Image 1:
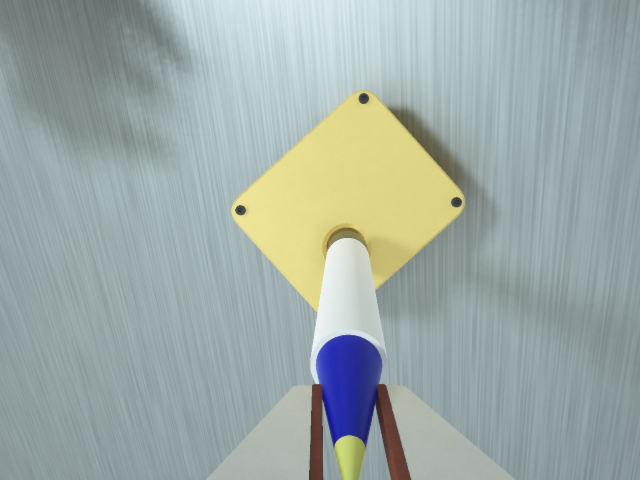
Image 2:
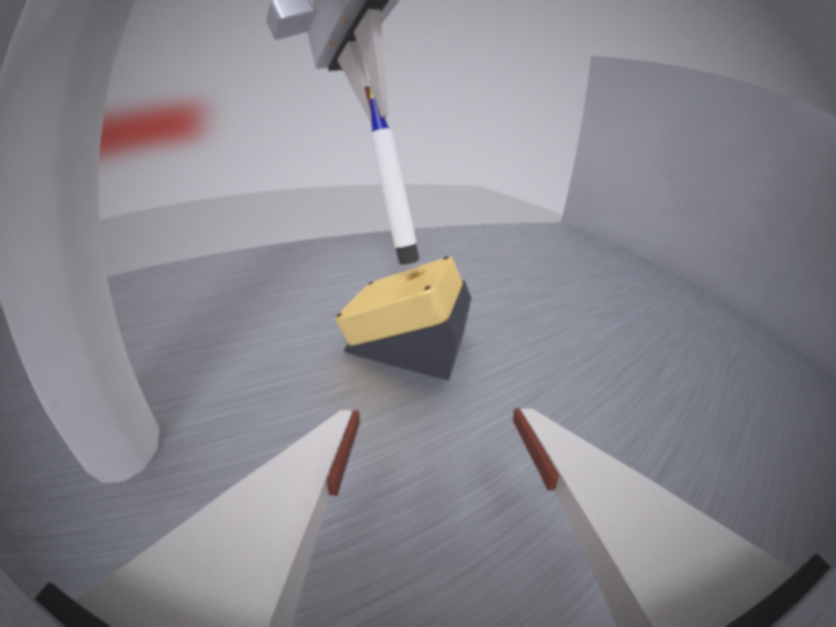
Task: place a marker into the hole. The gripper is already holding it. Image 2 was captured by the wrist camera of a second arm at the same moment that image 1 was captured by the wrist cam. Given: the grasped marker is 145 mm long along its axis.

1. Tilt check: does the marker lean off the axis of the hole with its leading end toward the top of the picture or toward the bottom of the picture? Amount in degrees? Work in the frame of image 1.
up, 11 degrees
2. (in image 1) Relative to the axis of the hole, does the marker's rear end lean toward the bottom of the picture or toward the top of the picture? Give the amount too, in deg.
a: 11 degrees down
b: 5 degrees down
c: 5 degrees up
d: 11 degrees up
a
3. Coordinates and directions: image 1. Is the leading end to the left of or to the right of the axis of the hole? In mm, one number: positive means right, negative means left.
-0.3
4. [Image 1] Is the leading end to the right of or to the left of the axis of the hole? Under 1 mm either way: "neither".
neither
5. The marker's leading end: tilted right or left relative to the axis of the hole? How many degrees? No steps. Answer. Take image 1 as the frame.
right, 3 degrees
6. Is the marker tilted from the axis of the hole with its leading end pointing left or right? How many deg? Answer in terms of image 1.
right, 3 degrees
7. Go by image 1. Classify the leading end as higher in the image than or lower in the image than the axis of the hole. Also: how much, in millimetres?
lower, 0.5 mm
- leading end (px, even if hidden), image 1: [347, 249]
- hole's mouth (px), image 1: [346, 247]
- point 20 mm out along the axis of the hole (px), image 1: [349, 249]
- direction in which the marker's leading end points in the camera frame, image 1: [0.05, -0.22, 0.97]
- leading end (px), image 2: [409, 262]
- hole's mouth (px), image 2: [414, 274]
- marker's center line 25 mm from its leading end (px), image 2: [402, 231]
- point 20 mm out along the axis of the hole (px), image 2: [404, 252]
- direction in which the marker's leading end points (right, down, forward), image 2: [0.20, 0.93, 0.31]
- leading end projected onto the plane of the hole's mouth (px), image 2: [414, 274]
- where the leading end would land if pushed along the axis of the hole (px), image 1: [346, 248]
